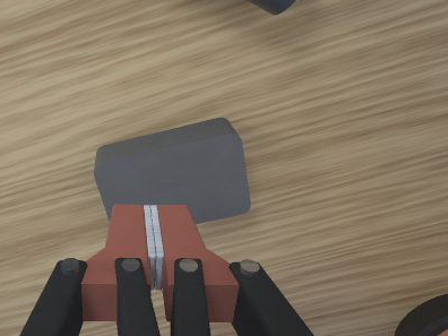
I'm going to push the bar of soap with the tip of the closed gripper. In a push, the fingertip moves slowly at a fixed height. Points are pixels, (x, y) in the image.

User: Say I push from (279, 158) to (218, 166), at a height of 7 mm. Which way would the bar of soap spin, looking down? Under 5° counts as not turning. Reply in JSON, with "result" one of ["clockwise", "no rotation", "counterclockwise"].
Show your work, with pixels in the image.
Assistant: In the image, it goes mostly left.
The center of mass is at (171, 179). Projected to the push's height, it's at (169, 174).
The push's line passes through the center of mass.
Pushing left, through the center of mass, slides it with almost no turn.
Answer: {"result": "no rotation"}
